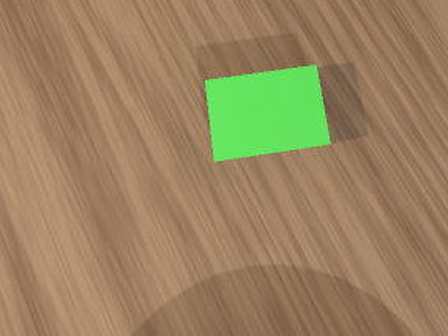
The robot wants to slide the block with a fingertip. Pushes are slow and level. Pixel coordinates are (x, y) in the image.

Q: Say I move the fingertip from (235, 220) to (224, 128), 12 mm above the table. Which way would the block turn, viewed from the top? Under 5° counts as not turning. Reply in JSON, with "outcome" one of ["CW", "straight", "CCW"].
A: {"outcome": "CW"}
